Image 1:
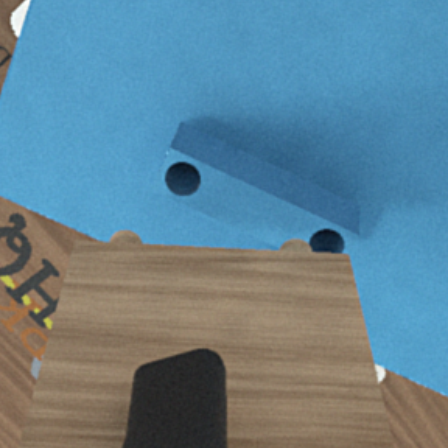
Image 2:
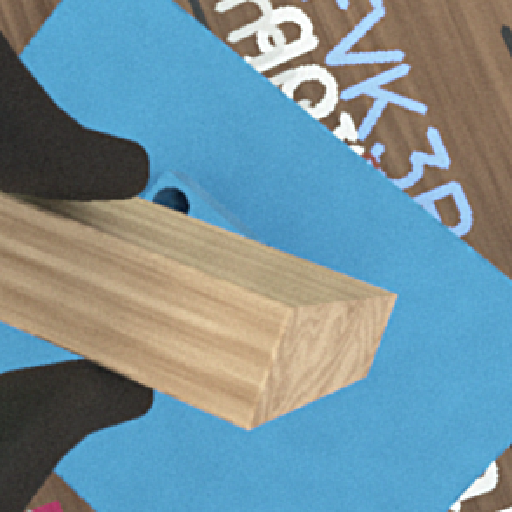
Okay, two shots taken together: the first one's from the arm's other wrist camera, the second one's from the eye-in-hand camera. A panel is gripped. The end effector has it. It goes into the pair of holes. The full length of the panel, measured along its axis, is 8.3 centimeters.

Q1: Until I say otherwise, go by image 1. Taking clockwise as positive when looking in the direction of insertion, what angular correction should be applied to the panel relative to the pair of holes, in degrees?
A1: 21°

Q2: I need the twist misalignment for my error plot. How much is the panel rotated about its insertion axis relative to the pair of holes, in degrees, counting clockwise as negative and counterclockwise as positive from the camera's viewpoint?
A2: 21°

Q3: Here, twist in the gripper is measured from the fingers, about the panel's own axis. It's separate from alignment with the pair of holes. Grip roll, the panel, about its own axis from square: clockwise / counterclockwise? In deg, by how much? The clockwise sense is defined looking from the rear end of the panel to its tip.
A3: 22° clockwise

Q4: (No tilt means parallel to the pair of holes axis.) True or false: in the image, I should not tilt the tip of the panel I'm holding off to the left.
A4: True

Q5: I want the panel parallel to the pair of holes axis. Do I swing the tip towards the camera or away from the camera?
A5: towards

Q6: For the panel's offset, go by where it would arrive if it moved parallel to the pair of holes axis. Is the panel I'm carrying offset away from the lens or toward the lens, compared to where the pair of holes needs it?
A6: It's offset away from the lens.

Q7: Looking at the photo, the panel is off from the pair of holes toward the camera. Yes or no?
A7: No
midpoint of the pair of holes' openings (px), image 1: [255, 212]
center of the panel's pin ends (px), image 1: [210, 248]
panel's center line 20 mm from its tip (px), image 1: [209, 293]
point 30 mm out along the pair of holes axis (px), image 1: [242, 274]
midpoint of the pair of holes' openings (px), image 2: [235, 264]
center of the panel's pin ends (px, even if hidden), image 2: [257, 277]
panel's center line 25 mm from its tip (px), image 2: [215, 278]
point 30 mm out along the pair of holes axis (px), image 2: [203, 267]
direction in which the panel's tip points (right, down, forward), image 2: [0.37, 0.01, 0.93]
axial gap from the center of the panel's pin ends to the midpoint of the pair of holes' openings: 19 mm
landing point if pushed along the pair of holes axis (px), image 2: [273, 274]
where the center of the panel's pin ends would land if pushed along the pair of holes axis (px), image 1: [220, 212]
